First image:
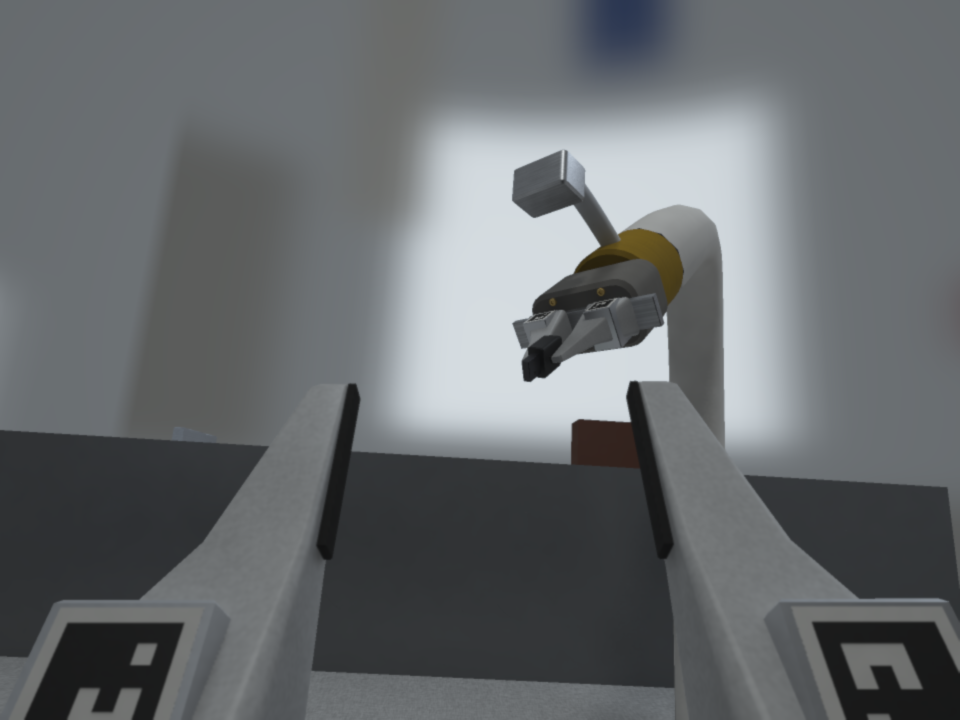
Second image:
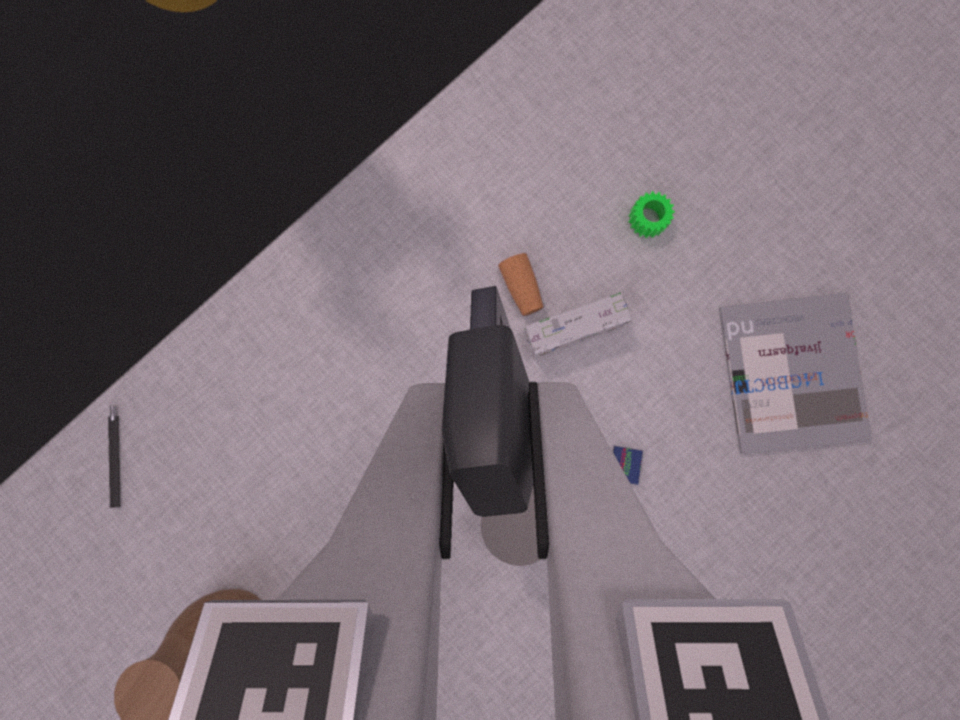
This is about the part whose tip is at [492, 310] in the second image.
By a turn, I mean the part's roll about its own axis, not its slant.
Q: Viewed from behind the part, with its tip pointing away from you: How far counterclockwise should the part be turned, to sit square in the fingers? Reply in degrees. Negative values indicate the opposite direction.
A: -14
